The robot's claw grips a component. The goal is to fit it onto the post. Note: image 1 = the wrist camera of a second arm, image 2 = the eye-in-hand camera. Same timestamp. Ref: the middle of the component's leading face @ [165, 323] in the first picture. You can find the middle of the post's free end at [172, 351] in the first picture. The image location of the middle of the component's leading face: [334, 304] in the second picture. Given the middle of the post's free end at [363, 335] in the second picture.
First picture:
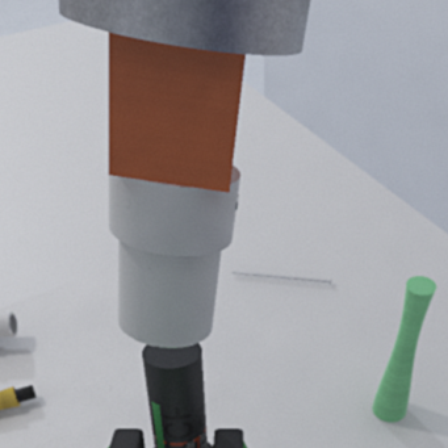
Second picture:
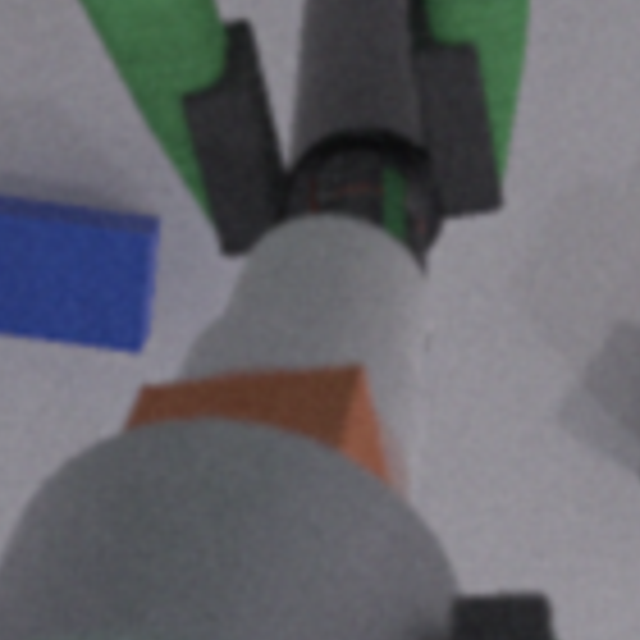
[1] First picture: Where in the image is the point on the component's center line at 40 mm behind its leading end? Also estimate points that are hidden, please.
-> [182, 63]
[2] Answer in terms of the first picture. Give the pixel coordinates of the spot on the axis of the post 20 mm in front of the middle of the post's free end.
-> [162, 256]
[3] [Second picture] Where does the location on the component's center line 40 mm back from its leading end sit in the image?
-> [245, 585]
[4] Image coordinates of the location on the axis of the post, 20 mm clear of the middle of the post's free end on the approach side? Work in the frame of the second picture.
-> [361, 444]
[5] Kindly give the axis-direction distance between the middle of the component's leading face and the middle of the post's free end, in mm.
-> 11.4 mm
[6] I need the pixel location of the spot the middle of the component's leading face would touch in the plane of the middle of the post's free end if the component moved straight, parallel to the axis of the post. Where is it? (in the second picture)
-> [336, 247]
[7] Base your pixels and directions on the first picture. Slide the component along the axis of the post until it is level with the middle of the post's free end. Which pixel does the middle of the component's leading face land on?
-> [170, 376]
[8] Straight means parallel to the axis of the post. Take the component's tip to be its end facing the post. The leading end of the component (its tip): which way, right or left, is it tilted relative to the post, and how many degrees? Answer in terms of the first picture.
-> Left, 8°
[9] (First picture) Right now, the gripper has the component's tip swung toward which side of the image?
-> Left
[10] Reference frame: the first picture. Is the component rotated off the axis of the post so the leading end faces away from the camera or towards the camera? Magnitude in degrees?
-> 0 deg
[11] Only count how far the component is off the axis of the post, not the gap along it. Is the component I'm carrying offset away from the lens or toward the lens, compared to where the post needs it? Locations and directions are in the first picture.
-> It's offset toward the lens.
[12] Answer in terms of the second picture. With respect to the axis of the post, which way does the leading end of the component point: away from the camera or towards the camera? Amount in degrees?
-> towards, 3 deg
